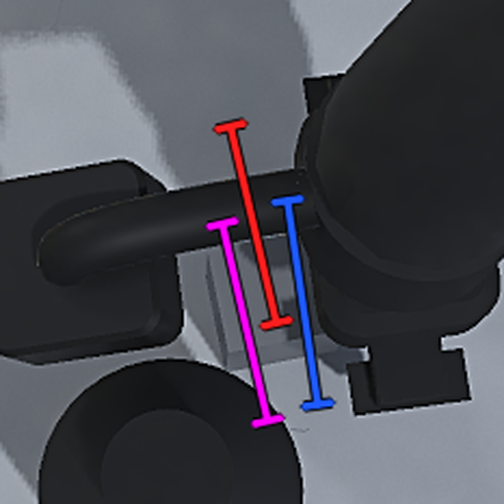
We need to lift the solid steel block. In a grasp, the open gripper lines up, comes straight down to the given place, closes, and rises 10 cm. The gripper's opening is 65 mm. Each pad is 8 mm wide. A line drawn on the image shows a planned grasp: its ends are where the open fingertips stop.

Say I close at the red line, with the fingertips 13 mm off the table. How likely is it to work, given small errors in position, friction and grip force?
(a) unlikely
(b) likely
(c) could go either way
a
